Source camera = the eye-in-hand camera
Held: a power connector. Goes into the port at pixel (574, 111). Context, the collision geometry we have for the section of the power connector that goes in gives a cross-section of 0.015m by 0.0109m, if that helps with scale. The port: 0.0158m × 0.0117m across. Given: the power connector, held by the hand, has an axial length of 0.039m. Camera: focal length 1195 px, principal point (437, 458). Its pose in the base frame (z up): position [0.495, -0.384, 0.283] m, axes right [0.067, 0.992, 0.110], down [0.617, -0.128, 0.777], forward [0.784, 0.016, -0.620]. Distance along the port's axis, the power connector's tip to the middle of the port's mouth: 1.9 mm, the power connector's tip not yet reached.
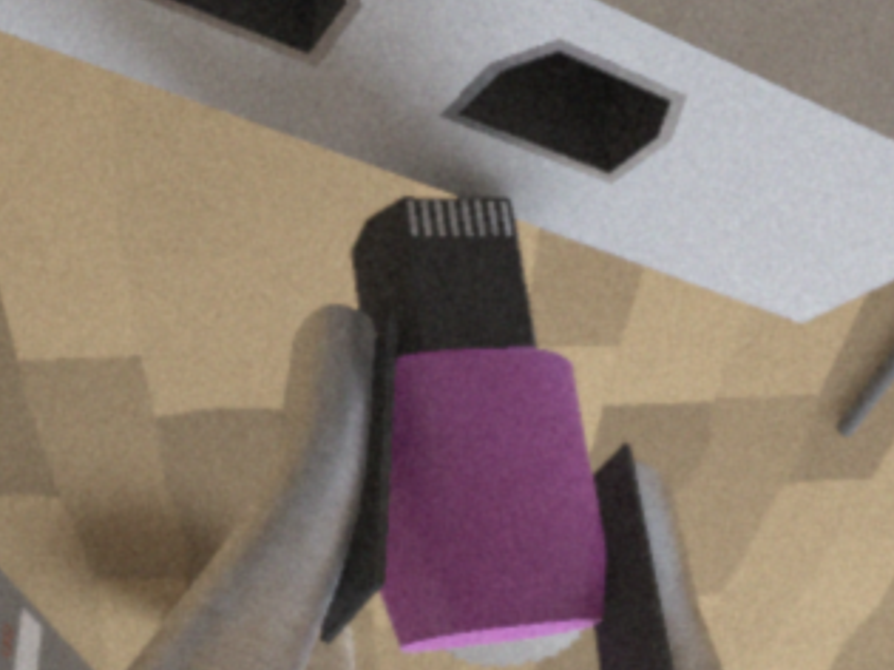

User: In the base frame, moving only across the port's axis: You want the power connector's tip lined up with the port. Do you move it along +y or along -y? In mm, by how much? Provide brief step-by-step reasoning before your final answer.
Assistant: Move right ≈ 11.3 mm, along [0.08, 0.98, 0.19]
Move farther from the camera ≈ -15.9 mm, along [0.94, -0.01, -0.33]
y: 11.3 × 0.98 + -15.9 × -0.01 = 11.2 mm
Answer: +y, 11.2 mm
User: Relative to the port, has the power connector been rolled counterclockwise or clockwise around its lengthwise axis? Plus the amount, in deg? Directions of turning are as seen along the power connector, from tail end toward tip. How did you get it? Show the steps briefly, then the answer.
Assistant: Across its tip, its midline runs from (362, 222) to (512, 223)
Matched to the port, that would run from (368, 214) to (505, 230)
So it's rolled about 12° counterclockwise
Answer: counterclockwise, 12°
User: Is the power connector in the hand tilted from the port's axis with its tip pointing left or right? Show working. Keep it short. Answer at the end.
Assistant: Tip at (438, 222)
30 mm back along its center line: (485, 530)
If it were straight, that would be at (412, 525)
The difference has a component of 72.8 px right
At about 11.35 px/mm, that's 72.8 / 11.35 = 6.4 mm
Its tail end leans asin(6.4 / 30) = 12° that way, so its tip points left
Answer: left
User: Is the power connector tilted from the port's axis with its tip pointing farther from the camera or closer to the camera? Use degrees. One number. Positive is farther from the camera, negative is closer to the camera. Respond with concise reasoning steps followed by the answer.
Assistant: If it were straight, the power connector would be seen about 60° from end-on
It's seen about 65° from end-on
Its tail end leans 65 - 60 = 5° farther from the camera, so its tip points closer to the camera
Answer: -5
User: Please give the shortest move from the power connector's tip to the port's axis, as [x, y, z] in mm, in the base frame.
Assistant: [-14.1, 11.2, 7.4]
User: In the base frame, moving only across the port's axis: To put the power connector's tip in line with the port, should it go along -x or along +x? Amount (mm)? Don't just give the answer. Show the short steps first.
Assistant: Move right ≈ 11.3 mm, along [0.08, 0.98, 0.19]
Move farther from the camera ≈ -15.9 mm, along [0.94, -0.01, -0.33]
x: 11.3 × 0.08 + -15.9 × 0.94 = -14.0 mm
Answer: -x, 14.0 mm
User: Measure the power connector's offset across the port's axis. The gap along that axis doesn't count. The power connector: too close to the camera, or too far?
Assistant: Too far
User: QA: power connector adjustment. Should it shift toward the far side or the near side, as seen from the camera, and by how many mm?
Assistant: Near side, 15.9 mm
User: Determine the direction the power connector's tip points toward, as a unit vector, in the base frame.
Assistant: [-0.42, -0.01, -0.91]
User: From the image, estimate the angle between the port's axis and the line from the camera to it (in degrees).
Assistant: 55°
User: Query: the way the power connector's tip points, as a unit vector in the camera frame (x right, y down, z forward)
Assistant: [-0.14, -0.96, 0.24]
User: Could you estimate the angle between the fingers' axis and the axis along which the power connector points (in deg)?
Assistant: 36°
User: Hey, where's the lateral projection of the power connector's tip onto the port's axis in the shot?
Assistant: (573, 131)
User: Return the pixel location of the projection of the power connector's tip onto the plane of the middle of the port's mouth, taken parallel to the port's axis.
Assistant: (440, 204)
